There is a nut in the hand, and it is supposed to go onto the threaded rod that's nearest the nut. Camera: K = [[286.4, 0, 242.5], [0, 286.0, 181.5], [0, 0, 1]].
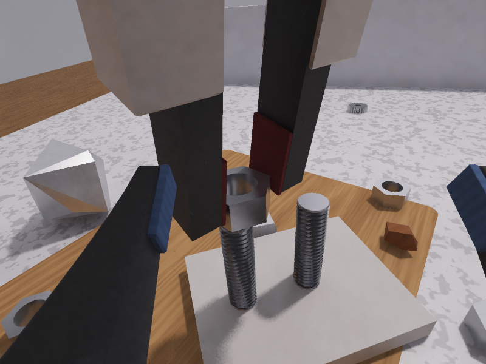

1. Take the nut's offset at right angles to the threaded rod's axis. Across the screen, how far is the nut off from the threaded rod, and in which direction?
2 mm to the right
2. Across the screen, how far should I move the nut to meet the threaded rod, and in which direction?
2 mm to the left
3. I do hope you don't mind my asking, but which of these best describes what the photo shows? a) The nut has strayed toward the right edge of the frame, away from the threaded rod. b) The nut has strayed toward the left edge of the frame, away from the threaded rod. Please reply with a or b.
a
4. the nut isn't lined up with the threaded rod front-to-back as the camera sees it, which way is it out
forward, toward the camera
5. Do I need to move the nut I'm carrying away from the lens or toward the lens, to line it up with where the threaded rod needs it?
I need to move it away from the lens.
